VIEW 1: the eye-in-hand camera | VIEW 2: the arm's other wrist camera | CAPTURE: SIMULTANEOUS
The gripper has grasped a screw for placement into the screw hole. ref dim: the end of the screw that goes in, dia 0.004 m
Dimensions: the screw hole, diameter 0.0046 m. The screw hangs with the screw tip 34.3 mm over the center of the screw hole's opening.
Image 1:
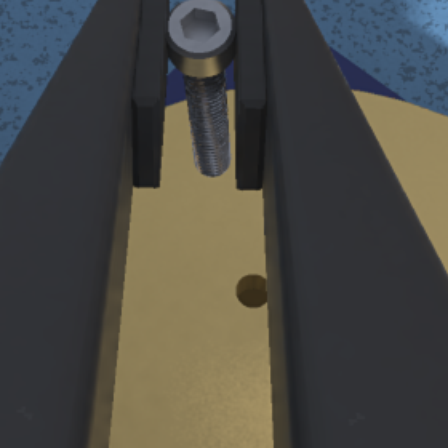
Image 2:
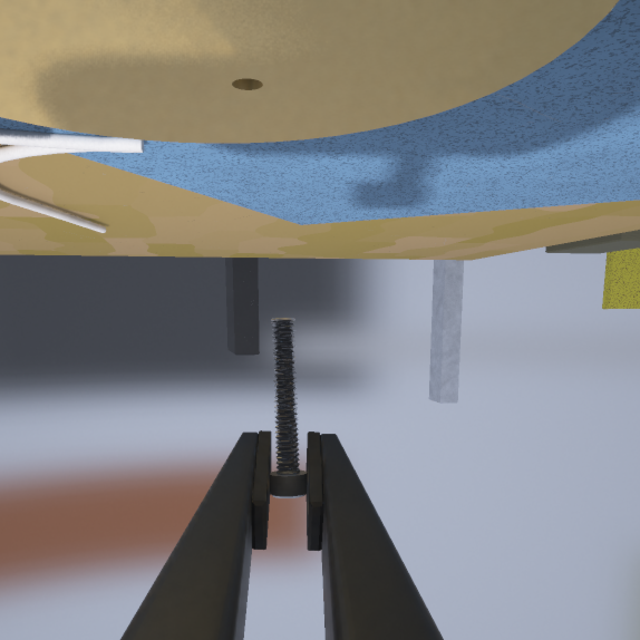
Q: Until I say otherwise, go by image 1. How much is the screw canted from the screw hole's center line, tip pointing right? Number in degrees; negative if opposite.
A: 1
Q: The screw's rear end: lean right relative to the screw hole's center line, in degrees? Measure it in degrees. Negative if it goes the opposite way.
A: -1
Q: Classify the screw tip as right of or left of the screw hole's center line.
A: Left
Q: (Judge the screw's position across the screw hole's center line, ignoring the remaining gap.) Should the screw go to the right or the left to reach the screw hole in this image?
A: The right
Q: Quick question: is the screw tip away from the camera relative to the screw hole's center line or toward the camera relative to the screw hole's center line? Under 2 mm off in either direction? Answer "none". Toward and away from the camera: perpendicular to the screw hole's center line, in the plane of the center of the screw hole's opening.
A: none
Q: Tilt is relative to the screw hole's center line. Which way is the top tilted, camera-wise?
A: Toward the camera.
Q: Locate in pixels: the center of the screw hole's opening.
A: (253, 290)
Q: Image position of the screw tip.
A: (212, 160)
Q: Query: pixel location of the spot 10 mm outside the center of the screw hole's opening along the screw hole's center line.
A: (254, 259)
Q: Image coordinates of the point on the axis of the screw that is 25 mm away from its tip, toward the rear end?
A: (201, 46)
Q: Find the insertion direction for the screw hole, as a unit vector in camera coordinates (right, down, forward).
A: [0.01, 0.62, 0.78]
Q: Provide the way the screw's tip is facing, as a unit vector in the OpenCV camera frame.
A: [0.04, 0.55, 0.83]
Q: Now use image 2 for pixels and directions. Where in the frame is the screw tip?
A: (283, 318)
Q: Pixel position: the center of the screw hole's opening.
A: (247, 84)
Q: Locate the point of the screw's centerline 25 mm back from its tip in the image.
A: (288, 472)
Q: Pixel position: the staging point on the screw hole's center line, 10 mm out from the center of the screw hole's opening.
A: (248, 156)
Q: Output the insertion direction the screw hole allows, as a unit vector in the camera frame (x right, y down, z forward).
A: [-0.01, -0.98, -0.19]
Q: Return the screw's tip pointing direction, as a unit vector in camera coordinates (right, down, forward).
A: [-0.03, -0.99, -0.10]
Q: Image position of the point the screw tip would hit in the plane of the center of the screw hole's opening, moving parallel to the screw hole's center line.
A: (280, 85)
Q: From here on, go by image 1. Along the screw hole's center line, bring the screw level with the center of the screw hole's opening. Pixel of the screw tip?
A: (215, 287)
